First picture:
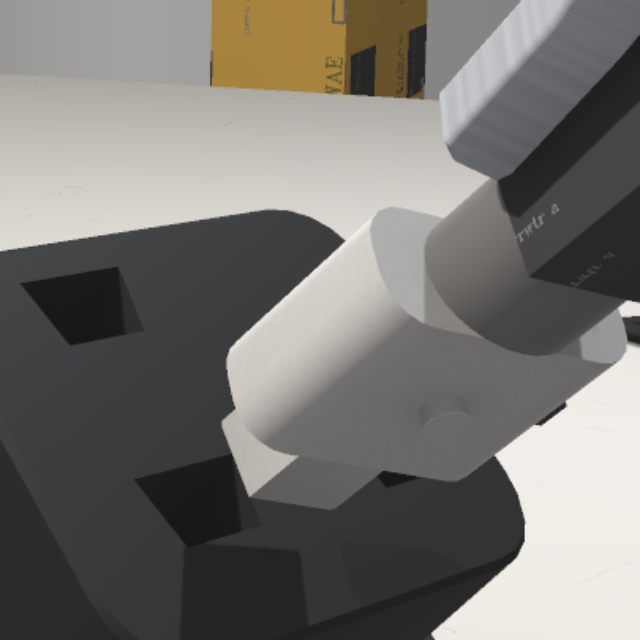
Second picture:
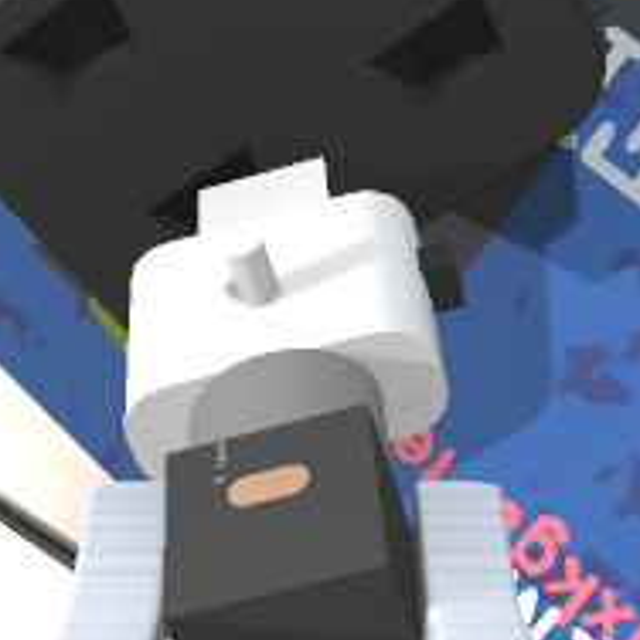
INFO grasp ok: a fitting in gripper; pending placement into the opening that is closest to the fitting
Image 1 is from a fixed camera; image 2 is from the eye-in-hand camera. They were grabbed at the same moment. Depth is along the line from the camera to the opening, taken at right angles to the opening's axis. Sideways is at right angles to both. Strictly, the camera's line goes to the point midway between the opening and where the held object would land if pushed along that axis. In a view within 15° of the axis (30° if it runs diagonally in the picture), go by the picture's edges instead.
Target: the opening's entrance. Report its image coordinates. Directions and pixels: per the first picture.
(204, 500)
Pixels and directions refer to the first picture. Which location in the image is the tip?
(281, 469)
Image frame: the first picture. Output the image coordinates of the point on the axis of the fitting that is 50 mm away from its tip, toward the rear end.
(578, 222)
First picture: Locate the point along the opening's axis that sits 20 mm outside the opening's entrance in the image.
(301, 397)
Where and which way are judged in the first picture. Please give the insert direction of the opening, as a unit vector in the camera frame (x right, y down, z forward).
[-0.47, 0.66, 0.59]
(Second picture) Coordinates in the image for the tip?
(271, 202)
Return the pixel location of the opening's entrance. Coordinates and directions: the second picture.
(218, 205)
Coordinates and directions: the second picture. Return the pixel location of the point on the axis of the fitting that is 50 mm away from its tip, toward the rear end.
(291, 491)
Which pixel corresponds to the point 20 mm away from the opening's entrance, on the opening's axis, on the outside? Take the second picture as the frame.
(212, 292)
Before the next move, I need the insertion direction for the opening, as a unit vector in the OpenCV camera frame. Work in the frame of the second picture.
[0.00, -0.51, 0.86]
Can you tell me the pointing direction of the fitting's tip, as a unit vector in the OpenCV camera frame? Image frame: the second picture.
[-0.05, -0.57, 0.82]
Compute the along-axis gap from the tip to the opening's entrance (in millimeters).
5.6 mm
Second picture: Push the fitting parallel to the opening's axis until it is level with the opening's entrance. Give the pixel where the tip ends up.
(272, 180)
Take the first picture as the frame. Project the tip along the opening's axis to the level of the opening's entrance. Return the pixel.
(255, 496)
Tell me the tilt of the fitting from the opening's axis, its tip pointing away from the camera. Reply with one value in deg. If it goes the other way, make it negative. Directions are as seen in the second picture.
-4
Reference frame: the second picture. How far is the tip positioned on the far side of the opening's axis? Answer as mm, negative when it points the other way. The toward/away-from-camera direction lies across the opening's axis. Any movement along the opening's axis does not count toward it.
-3.8
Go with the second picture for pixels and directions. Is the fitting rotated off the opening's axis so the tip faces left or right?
Left
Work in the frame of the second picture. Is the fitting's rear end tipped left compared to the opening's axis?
No
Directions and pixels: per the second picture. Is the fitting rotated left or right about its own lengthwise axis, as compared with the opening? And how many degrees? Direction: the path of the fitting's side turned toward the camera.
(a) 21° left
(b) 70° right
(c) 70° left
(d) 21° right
d
